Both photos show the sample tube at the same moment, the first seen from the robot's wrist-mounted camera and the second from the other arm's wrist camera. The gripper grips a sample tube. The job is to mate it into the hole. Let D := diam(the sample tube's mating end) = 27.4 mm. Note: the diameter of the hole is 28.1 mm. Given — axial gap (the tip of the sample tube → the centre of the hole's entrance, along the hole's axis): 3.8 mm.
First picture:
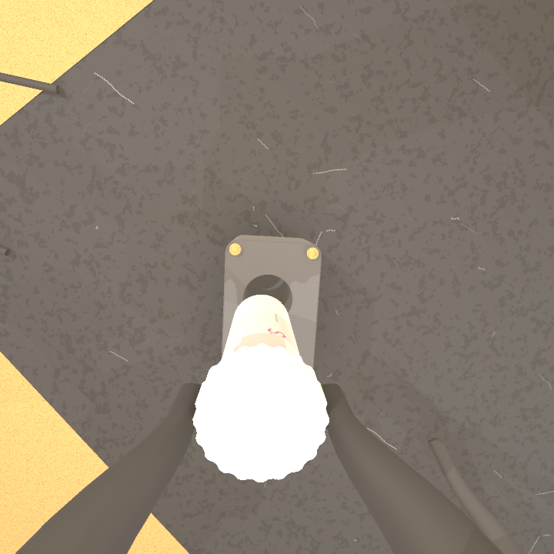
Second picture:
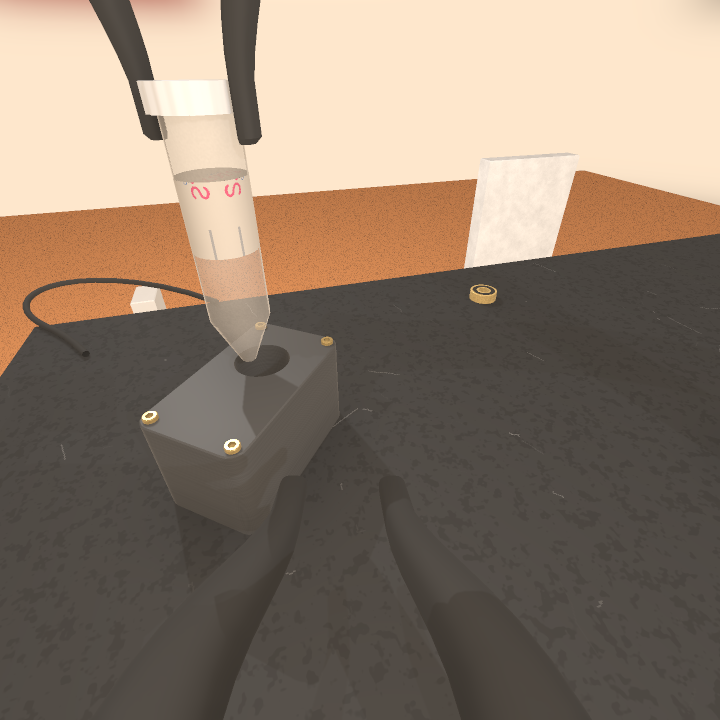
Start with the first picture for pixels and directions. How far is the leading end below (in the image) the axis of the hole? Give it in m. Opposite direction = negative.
+0.0051
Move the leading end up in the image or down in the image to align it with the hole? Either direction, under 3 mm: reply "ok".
Up
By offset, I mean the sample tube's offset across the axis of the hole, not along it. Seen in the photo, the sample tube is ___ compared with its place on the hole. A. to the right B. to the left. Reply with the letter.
B
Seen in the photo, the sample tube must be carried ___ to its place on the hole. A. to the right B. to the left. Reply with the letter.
A
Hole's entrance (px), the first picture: (267, 299)
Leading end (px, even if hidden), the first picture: (261, 309)
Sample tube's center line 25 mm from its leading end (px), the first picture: (261, 322)
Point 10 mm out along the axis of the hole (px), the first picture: (268, 303)
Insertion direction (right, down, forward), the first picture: [-0.04, -0.16, 0.99]
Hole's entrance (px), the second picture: (262, 359)
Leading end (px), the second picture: (249, 357)
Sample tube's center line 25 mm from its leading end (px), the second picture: (240, 313)
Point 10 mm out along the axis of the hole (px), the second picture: (259, 343)
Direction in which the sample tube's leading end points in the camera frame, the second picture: [0.01, 0.81, 0.58]
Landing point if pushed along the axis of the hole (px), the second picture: (250, 364)
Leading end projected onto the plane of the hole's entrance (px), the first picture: (261, 307)
